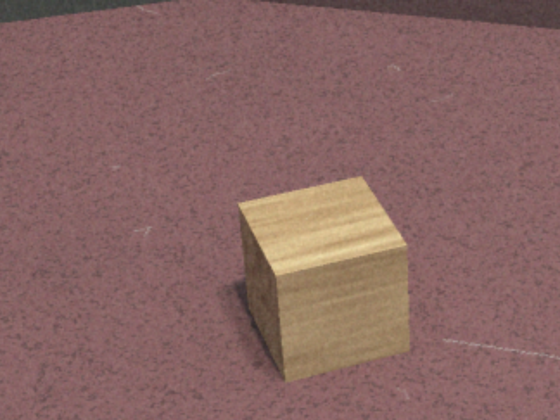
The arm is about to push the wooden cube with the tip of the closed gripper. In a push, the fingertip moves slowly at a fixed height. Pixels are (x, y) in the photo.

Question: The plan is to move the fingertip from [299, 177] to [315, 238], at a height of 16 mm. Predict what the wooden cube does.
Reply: It slides along with almost no turn.
